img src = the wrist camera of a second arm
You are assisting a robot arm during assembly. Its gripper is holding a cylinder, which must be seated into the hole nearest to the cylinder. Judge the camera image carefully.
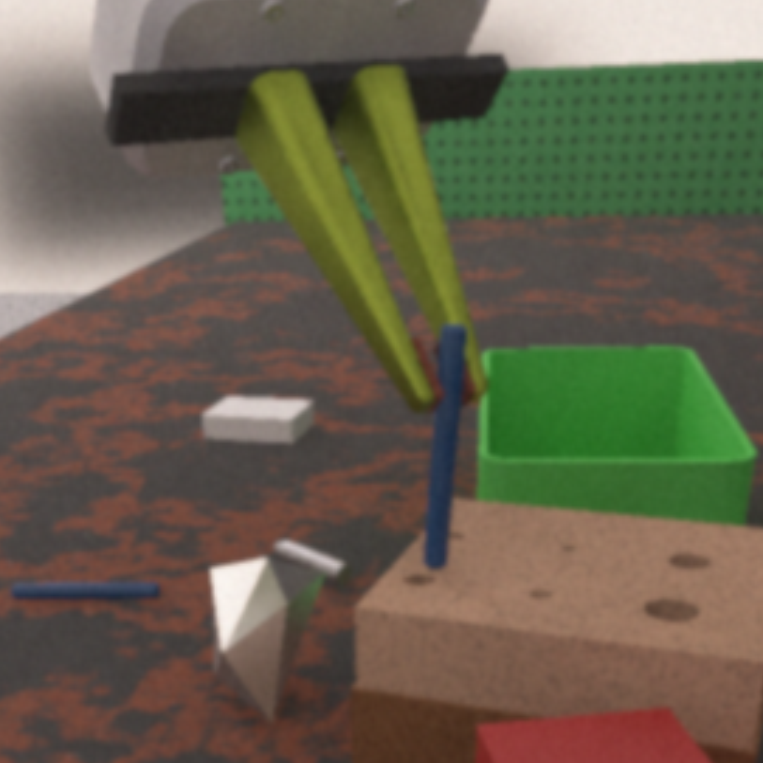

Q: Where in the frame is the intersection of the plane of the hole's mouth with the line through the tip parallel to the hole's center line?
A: [434, 572]
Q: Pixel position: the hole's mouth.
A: [419, 579]
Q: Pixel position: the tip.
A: [434, 567]
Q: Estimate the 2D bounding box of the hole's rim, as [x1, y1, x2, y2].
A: [404, 573, 433, 584]
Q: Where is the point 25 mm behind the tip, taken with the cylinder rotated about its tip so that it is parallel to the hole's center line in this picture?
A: [436, 468]
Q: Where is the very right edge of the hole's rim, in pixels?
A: [434, 578]
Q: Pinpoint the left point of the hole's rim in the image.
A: [404, 579]
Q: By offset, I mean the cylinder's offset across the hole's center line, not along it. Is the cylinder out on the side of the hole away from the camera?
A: Yes
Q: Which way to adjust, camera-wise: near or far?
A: Near.
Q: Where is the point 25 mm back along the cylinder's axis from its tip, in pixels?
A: [443, 467]
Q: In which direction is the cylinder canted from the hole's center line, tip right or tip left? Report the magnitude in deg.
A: 3.8° left
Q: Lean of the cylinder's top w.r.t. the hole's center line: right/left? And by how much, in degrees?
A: 3.8° right
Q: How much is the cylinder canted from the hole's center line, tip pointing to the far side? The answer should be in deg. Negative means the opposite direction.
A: -2.3
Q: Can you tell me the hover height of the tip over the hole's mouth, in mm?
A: 1
